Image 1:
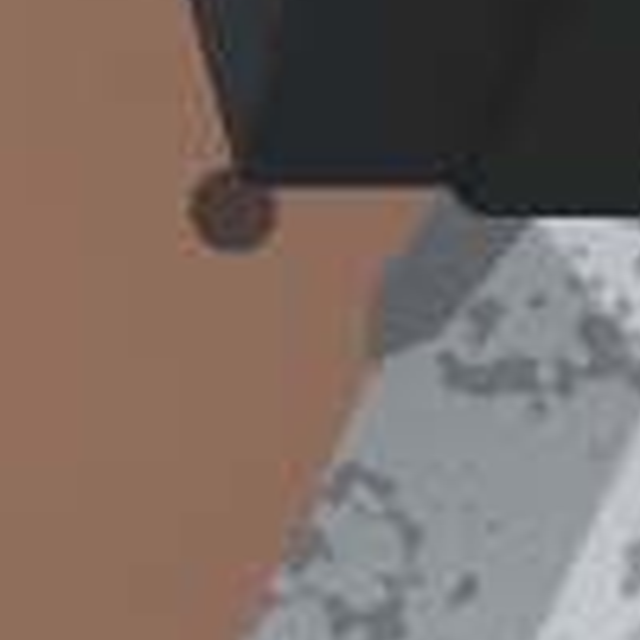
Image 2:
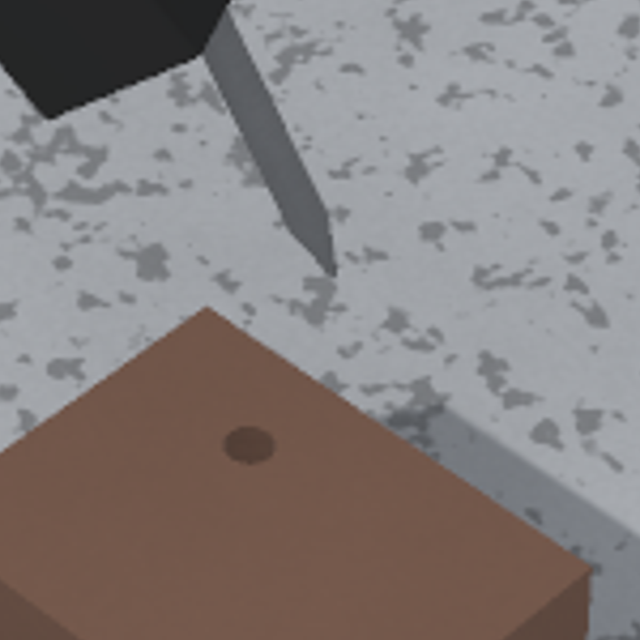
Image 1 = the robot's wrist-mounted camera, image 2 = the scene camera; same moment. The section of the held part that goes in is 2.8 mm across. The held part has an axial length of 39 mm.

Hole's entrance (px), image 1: (233, 210)
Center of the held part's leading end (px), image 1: (369, 357)
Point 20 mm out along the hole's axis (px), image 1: (396, 199)
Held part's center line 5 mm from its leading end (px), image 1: (417, 296)
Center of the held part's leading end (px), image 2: (334, 275)
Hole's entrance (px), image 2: (249, 445)
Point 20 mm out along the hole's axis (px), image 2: (253, 224)
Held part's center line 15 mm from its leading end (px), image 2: (243, 89)
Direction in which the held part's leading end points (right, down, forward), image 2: [0.43, 0.85, 0.31]
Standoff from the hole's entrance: 17.4 mm
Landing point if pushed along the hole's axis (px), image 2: (328, 467)
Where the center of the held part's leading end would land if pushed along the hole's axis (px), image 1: (231, 348)

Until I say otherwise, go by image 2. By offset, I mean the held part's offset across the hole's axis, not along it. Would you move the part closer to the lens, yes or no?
No

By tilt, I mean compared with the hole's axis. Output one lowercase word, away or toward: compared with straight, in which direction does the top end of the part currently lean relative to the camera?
away

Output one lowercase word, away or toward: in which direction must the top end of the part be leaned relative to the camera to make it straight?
toward

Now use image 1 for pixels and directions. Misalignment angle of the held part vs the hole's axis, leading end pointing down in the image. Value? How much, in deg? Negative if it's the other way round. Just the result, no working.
26

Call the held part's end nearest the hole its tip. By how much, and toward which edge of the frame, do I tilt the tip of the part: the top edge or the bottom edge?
26° toward the top edge
